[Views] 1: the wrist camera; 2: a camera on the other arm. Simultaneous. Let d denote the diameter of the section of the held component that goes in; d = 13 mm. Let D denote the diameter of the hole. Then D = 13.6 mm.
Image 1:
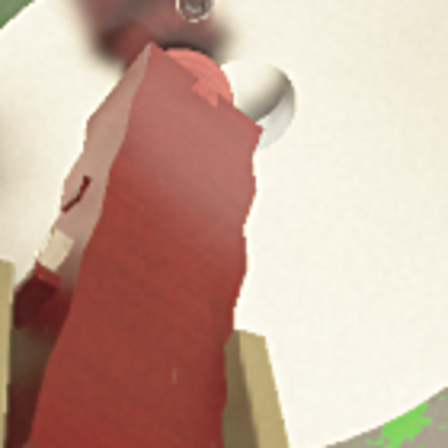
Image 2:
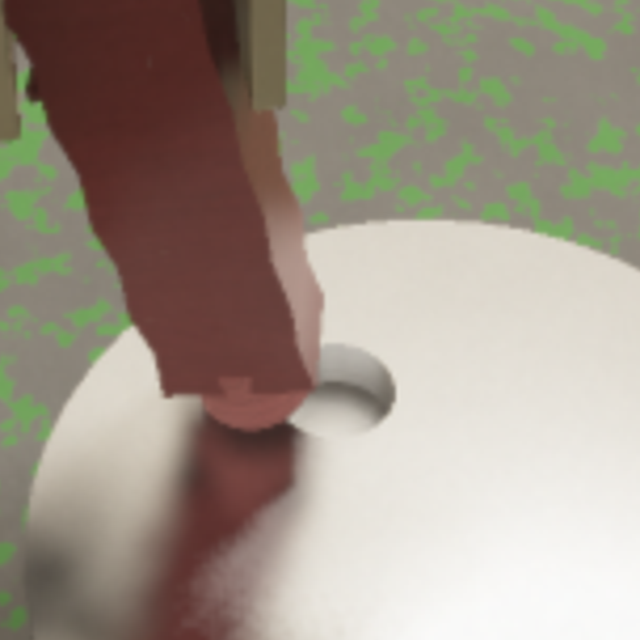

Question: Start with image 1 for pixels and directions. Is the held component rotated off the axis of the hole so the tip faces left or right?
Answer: Right
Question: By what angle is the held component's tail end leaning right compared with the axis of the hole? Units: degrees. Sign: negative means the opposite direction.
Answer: -10
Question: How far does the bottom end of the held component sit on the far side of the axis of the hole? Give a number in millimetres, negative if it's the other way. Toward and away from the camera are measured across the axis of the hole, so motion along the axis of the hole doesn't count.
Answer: -5.3
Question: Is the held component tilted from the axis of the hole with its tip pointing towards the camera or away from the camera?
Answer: Away
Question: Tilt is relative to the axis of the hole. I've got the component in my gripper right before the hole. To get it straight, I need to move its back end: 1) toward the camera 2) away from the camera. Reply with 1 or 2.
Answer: 2
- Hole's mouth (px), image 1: (242, 109)
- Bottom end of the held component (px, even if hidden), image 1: (180, 97)
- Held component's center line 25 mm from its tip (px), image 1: (154, 204)
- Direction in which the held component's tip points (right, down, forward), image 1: [0.19, -0.65, 0.74]
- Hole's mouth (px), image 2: (335, 390)
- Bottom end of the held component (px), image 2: (257, 383)
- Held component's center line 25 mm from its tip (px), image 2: (208, 240)
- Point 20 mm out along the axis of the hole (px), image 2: (340, 271)
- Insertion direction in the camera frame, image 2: [0.01, 0.53, 0.85]
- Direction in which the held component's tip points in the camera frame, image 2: [0.19, 0.48, 0.86]
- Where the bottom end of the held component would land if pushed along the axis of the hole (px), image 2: (257, 399)
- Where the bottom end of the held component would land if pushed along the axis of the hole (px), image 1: (178, 85)
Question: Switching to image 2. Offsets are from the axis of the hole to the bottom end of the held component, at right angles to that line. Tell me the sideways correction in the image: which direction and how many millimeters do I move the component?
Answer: Right, 8.8 mm
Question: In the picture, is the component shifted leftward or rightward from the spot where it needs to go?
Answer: It's shifted leftward.
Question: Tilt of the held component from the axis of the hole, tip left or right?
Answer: Right
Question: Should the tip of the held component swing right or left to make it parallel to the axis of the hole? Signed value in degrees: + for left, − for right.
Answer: 10
